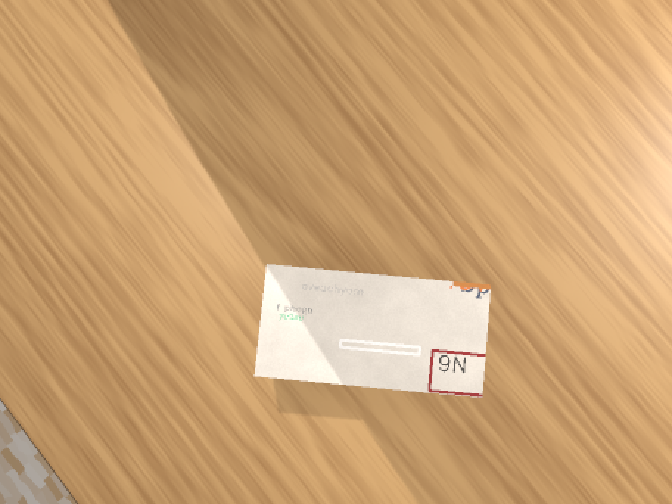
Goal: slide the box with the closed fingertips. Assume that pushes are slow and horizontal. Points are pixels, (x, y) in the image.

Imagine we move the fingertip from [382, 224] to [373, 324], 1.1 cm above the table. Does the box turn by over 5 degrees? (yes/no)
no

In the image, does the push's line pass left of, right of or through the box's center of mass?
Through it

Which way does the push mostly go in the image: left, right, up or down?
down
